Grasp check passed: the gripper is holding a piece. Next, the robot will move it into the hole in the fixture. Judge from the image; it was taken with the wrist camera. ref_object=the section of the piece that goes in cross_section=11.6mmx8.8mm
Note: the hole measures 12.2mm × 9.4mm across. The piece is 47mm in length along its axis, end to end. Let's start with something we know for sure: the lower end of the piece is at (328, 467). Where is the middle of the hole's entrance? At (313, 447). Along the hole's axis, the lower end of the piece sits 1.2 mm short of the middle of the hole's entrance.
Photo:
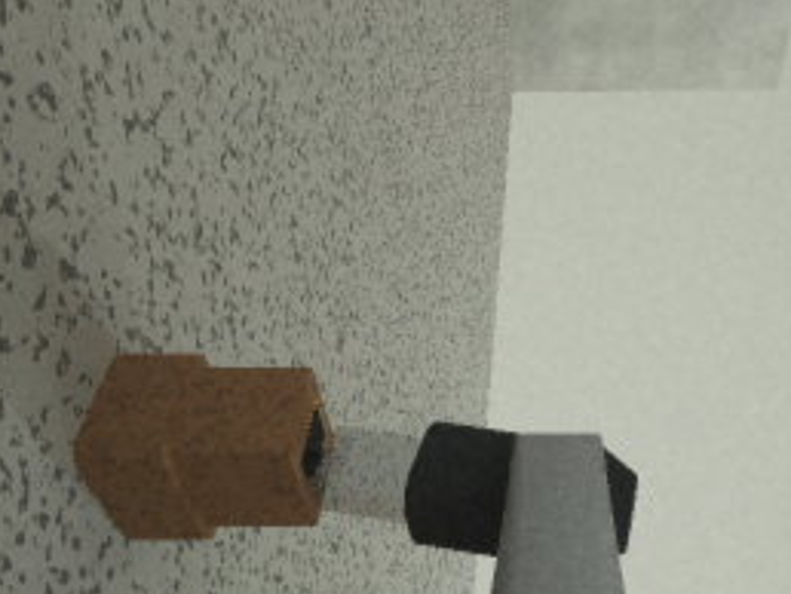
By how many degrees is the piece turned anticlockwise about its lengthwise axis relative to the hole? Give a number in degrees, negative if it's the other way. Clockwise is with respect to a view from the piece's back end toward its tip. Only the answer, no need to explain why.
0

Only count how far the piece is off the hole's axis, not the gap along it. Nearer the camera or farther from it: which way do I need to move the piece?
Nearer the camera.

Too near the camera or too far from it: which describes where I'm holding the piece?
Too far from it.

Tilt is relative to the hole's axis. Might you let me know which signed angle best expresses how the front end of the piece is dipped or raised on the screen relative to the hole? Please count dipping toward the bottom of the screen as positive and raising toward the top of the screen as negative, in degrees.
-9°

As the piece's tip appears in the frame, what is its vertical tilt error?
Tip tilted up

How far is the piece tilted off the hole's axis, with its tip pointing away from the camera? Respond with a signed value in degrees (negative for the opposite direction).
8

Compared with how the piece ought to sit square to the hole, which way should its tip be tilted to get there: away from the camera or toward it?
Toward it

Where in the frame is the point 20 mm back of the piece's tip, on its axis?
(455, 486)

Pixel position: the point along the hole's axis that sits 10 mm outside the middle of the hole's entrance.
(381, 447)

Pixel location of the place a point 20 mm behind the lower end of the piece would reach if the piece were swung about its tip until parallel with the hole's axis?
(459, 466)

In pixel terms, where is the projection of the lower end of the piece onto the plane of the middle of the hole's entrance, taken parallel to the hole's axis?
(320, 467)
